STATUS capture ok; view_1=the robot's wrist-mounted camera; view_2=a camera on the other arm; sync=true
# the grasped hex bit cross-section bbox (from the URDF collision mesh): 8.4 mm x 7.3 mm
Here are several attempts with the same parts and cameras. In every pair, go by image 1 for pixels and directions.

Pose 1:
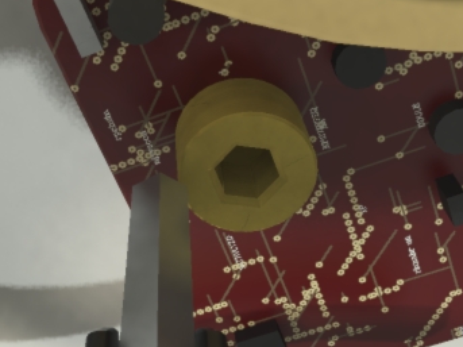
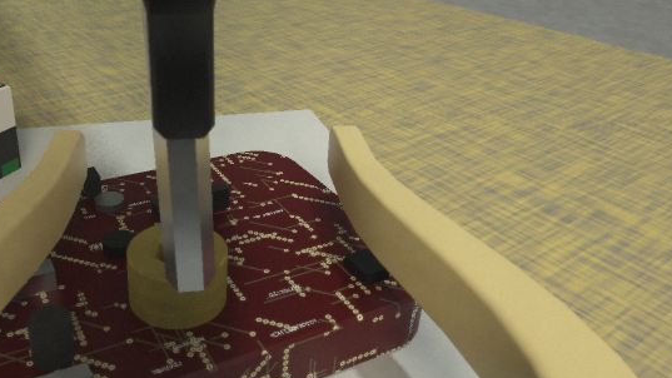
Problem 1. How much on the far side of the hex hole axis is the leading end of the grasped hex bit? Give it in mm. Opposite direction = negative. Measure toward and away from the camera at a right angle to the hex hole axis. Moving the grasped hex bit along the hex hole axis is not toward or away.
0.7
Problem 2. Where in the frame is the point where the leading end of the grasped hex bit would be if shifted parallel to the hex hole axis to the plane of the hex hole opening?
[159, 190]
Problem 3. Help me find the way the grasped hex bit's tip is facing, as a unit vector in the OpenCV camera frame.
[0.01, -0.41, 0.91]

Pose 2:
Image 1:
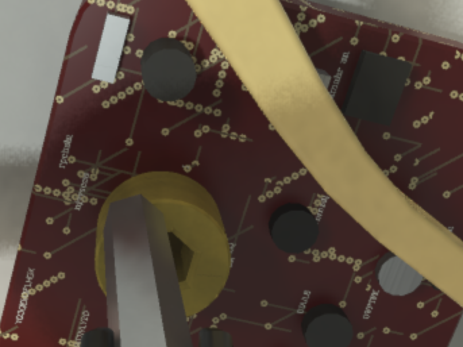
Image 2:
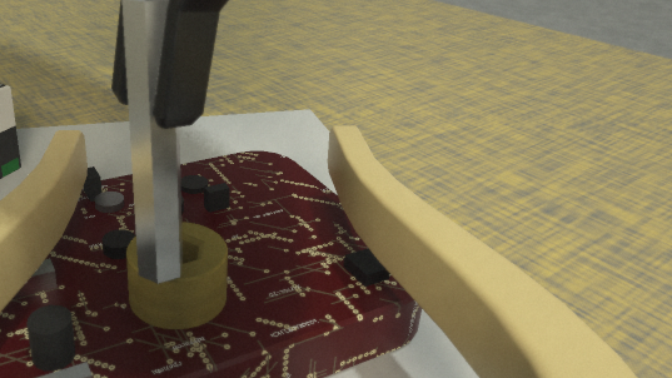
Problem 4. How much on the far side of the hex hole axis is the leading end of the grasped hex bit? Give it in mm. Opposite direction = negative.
-7.0
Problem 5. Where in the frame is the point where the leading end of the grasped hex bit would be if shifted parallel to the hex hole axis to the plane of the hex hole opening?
[132, 219]
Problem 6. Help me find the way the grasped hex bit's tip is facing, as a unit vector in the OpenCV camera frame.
[-0.09, -0.31, 0.95]

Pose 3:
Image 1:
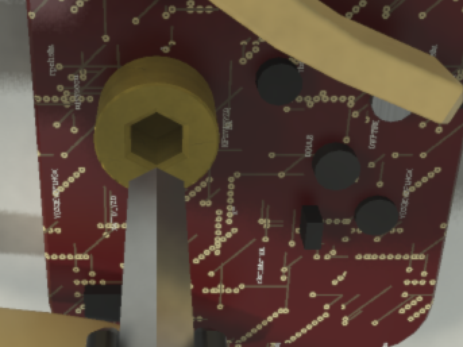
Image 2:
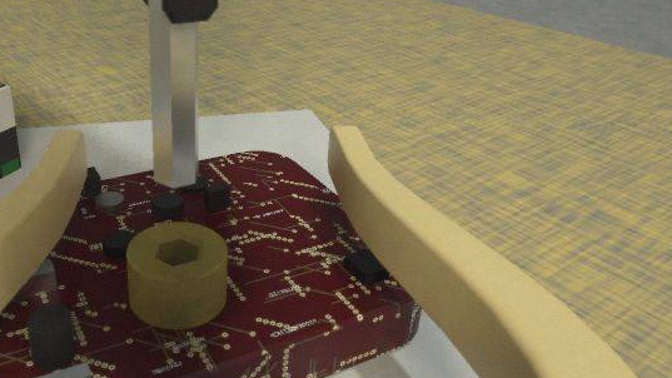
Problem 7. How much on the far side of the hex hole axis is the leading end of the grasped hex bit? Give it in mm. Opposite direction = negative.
0.0
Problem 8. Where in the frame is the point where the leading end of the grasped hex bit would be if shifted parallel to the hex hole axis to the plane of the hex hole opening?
[156, 141]
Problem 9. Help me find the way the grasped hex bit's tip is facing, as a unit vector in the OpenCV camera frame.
[0.00, -0.44, 0.90]

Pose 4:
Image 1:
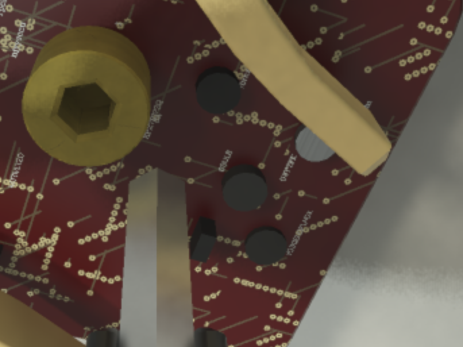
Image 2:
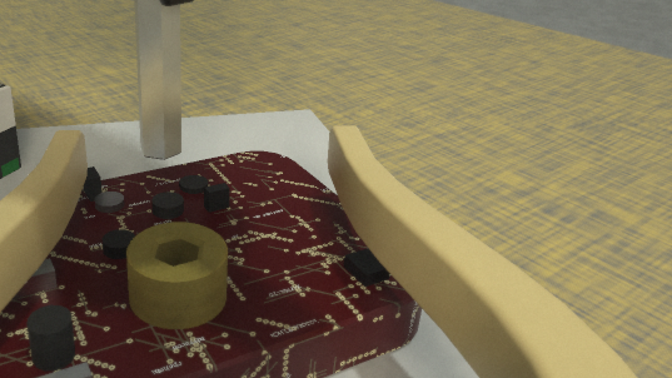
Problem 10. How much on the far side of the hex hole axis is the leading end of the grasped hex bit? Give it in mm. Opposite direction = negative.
4.1
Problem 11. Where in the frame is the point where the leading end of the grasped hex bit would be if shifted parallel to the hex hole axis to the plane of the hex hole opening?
[156, 142]
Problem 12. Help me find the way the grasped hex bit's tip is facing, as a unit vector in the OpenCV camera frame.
[0.00, -0.44, 0.90]

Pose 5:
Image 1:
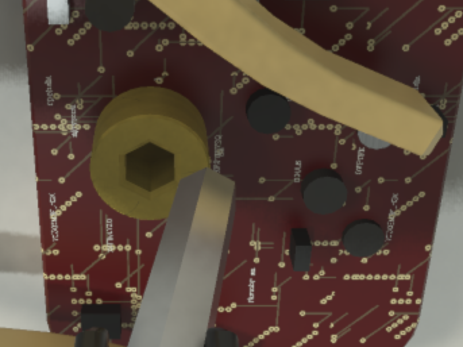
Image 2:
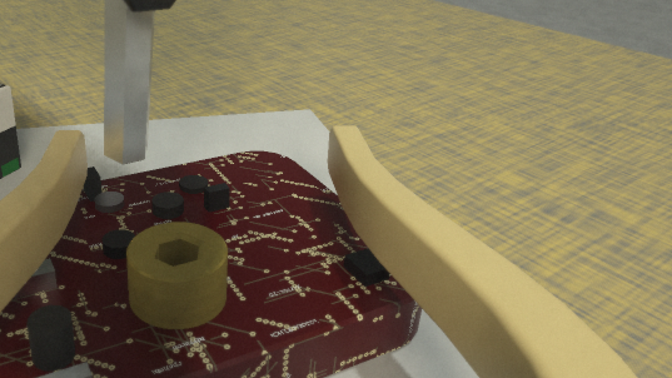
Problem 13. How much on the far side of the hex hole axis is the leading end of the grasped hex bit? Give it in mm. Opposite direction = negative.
-6.2
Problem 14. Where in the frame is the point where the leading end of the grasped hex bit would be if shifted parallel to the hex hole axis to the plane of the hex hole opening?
[201, 132]
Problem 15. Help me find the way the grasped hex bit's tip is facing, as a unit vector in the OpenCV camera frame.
[0.18, -0.44, 0.88]

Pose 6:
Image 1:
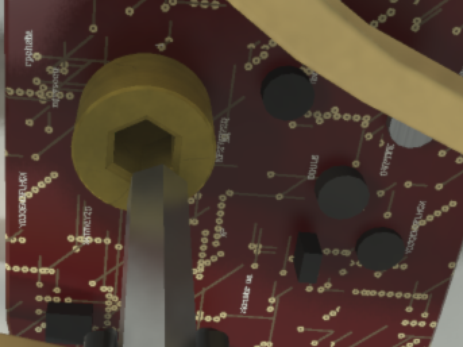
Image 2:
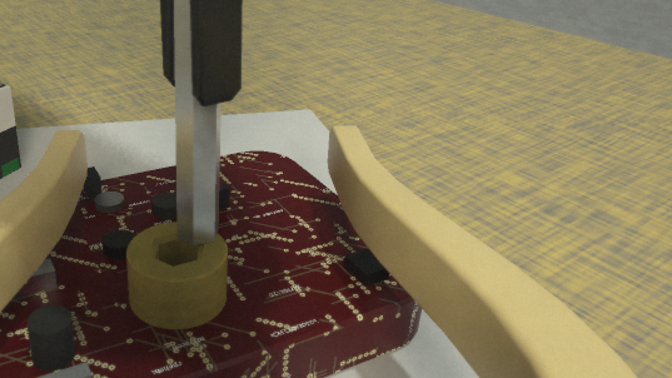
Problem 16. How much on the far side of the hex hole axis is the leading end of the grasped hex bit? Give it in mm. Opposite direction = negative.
5.3
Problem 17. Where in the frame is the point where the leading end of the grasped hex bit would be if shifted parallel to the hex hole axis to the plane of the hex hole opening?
[157, 188]
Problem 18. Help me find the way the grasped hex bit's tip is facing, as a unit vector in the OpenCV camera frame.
[0.00, -0.46, 0.89]
